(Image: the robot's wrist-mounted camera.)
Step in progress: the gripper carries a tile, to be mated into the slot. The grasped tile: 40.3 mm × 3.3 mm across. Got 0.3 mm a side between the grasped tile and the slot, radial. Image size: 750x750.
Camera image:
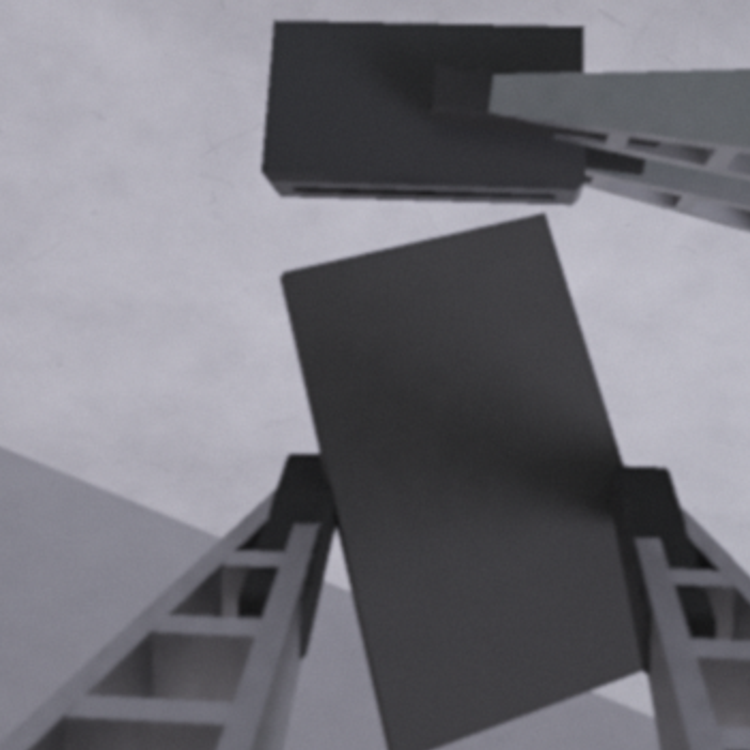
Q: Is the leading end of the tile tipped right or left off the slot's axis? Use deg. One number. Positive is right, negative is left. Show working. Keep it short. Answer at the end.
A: Leading end at [416, 243]
50 mm back along its center line: [517, 617]
If it were straight, that would be at [401, 631]
The difference has a component of 115.9 px right
At about 7.72 px/mm, that's 115.9 / 7.72 = 15.0 mm
Its rear end leans asin(15.0 / 50) = 17° that way, so its leading end points left
=> -17
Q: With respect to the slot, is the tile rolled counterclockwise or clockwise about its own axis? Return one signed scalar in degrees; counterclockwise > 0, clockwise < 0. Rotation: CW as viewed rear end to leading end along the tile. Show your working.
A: Across its leading end, its midline runs from [280, 273] to [541, 214]
Matched to the slot, that would run from [280, 281] to [550, 204]
So it's rolled about 18° clockwise
=> -18
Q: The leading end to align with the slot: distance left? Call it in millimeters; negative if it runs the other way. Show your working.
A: Leading end at [416, 243], slot at [423, 193]
Gap along the axis ≈ 10.0 mm
Pushed straight in, it lands at [418, 174]
Its miss has a component of 5.8 px left
Scale that way ≈ 6.58 px/mm
Offset = 5.8 / 6.58 = 0.9 mm
=> -0.9
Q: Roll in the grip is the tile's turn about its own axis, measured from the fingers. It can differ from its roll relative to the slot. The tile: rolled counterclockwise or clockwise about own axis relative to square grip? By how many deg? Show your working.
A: Across its leading end, its midline runs from [280, 273] to [541, 214]
Square in the fingers, that would run from [280, 281] to [550, 205]
So it's rolled about 18° clockwise
=> clockwise, 18 deg
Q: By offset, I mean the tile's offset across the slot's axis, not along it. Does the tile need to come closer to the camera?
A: No.
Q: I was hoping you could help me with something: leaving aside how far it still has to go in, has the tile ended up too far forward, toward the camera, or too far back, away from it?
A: forward
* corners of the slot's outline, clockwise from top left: [292, 187], [555, 194], [554, 199], [296, 192]
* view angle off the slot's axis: 78 deg
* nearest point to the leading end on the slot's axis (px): [421, 257]
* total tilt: 17 deg
